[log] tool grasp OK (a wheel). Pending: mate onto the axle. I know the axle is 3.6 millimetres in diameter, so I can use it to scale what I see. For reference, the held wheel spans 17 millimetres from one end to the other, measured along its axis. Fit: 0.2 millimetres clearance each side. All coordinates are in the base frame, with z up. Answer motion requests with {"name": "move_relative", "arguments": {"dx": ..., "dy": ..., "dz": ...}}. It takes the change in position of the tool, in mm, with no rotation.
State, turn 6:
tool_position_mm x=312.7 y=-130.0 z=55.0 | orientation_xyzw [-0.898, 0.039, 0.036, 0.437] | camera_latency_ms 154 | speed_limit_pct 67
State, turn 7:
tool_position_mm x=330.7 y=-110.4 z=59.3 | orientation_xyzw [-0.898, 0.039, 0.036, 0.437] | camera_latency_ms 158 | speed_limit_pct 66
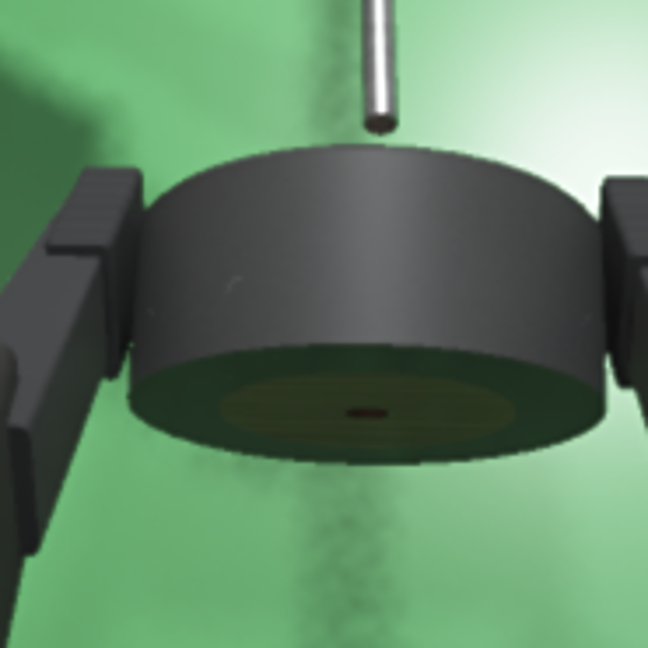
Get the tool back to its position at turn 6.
{"name": "move_relative", "arguments": {"dx": -18.0, "dy": -19.6, "dz": -4.3}}
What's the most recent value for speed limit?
66%
